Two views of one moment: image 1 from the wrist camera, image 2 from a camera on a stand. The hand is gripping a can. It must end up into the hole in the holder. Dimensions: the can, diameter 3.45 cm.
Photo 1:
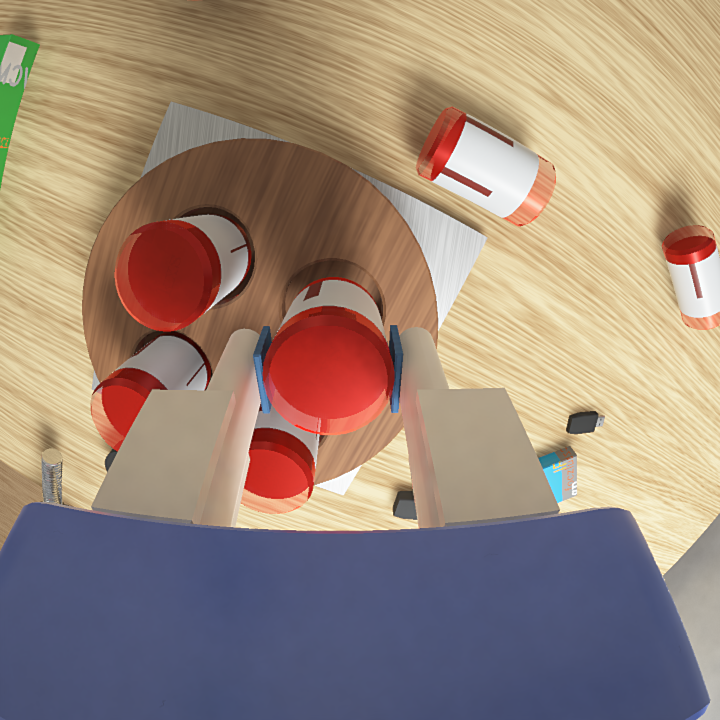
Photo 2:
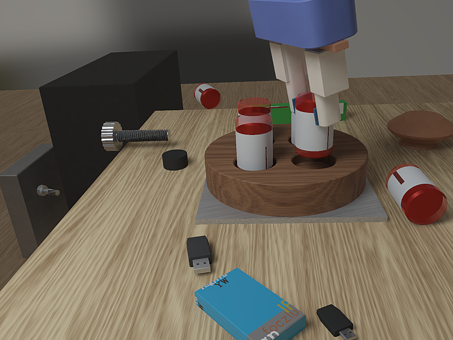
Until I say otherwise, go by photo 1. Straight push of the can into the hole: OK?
Yes. It's lined up and straight, so push it straight in.
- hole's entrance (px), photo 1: [332, 311]
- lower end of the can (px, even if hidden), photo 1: [334, 320]
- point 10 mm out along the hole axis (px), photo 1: [331, 318]
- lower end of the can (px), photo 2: [313, 152]
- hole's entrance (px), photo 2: [313, 159]
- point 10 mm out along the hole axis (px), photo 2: [314, 150]
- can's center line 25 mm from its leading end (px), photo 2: [314, 127]
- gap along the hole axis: 8 mm
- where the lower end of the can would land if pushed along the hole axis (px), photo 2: [313, 160]
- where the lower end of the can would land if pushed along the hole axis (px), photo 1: [334, 314]
